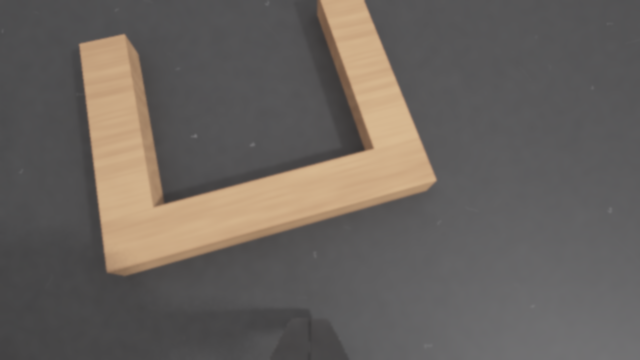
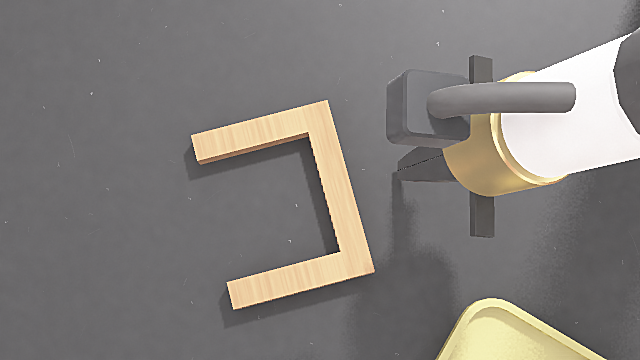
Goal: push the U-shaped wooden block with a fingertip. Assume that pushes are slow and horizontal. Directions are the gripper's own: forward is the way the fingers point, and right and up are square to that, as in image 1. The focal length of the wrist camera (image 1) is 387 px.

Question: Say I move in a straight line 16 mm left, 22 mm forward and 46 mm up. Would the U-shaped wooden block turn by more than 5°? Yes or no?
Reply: No
